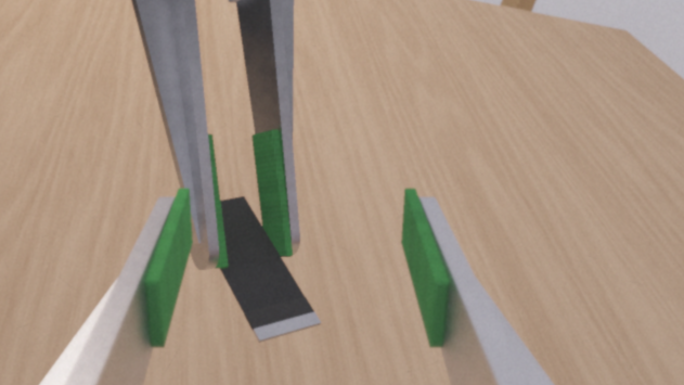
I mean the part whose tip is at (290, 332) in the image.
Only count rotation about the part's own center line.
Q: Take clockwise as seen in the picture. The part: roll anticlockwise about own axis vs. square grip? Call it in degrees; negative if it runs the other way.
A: +5
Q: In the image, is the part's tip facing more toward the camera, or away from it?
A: toward
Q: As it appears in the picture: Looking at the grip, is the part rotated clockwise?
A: no
